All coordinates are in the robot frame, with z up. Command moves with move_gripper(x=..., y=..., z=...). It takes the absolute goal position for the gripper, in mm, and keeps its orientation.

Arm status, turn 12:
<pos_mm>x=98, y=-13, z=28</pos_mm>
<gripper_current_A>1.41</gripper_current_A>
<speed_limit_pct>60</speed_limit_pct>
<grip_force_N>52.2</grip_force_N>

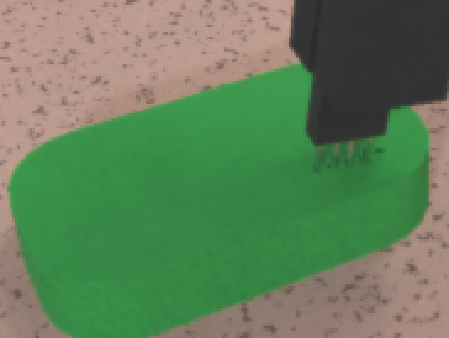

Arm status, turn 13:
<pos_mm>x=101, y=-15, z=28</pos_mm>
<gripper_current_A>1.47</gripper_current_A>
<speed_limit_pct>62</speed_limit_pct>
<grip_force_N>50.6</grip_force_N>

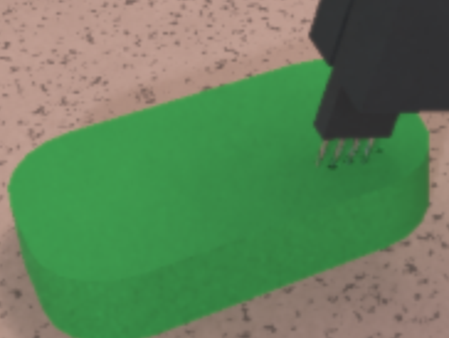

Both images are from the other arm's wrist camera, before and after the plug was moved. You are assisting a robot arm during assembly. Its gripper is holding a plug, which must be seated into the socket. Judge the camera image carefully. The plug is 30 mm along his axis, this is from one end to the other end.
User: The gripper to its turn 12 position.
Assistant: move_gripper(x=98, y=-13, z=28)

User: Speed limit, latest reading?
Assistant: 62%
